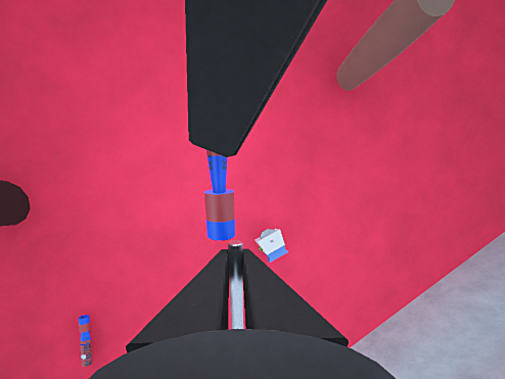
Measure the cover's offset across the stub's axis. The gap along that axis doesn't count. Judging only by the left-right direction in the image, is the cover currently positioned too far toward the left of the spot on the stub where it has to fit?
Yes
